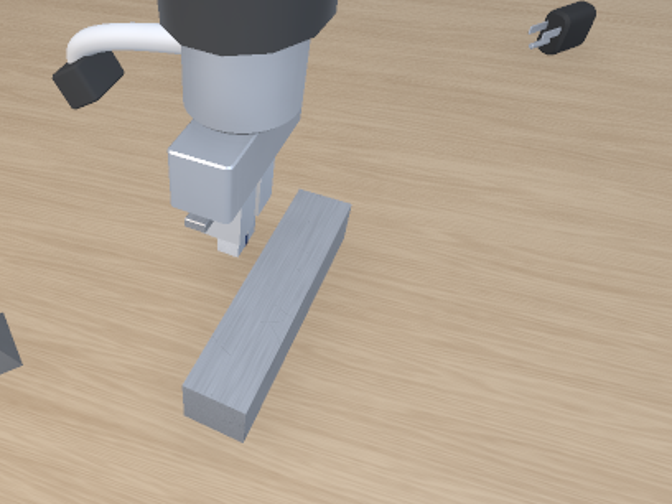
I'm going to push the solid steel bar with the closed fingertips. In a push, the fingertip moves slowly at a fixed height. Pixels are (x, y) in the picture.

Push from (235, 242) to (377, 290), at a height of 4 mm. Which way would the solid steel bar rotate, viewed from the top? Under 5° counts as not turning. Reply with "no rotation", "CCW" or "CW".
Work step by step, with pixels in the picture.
In the picture, it goes mostly right.
The center of mass is at (274, 301). Projected to the push's height, it's at (273, 312).
The push's line passes above the center of mass.
Pushing right, above the center of mass, turns it clockwise.
Answer: CW
